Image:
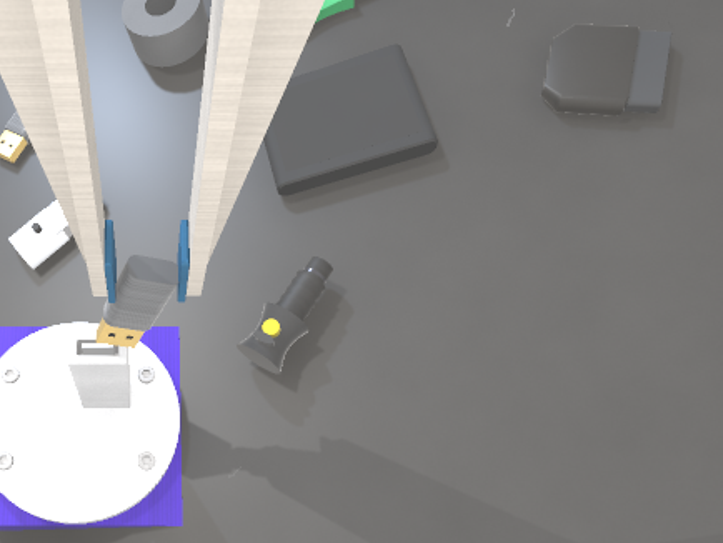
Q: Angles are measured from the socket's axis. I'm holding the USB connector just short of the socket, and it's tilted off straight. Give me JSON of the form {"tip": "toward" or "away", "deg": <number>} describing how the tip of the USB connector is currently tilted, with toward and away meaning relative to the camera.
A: {"tip": "toward", "deg": 7}
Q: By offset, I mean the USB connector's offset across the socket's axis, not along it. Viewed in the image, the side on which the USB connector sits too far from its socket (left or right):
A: Right
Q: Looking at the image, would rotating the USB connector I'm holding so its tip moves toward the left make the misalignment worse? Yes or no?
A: Yes
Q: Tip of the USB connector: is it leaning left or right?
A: Left.
